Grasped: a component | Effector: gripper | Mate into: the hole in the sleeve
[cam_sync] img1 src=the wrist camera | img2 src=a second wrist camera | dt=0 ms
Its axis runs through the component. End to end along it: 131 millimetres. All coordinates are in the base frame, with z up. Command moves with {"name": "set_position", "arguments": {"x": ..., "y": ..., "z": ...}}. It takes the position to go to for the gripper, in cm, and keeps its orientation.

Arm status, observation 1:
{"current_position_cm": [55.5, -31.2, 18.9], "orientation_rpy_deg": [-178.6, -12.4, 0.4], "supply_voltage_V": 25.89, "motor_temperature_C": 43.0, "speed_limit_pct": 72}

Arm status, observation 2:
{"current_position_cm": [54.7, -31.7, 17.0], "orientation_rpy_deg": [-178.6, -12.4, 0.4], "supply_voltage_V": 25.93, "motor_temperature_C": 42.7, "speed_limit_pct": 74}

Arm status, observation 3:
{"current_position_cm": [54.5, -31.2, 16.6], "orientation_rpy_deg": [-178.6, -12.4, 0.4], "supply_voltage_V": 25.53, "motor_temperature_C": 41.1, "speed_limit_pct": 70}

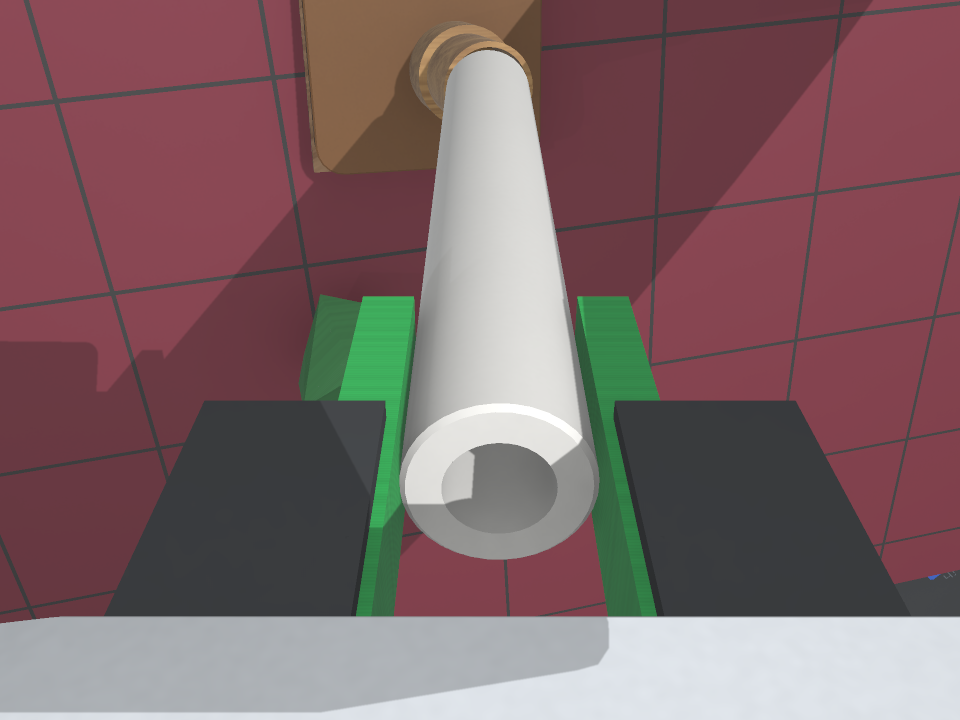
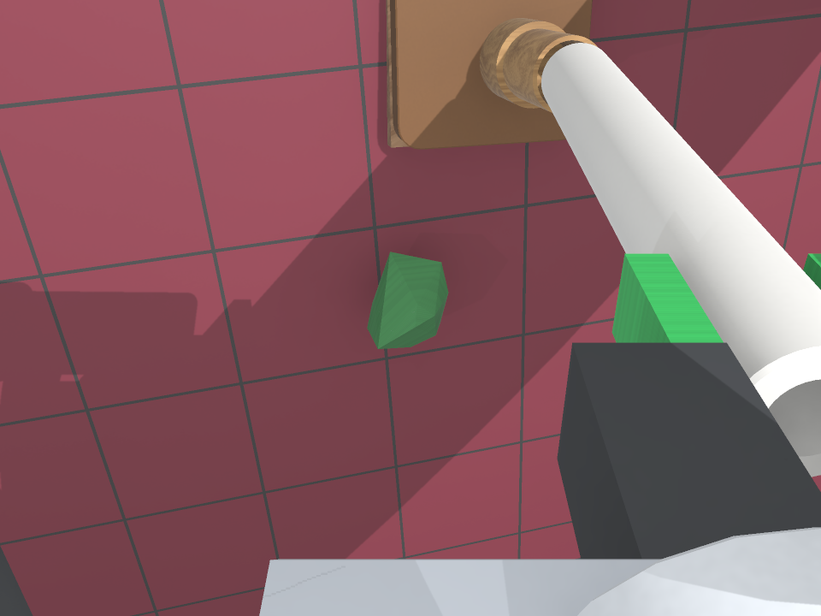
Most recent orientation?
[-178.6, -12.4, 0.4]
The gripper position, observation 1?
[55.5, -31.2, 18.9]
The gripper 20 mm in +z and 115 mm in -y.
{"name": "set_position", "arguments": {"x": 54.5, "y": -42.7, "z": 18.6}}
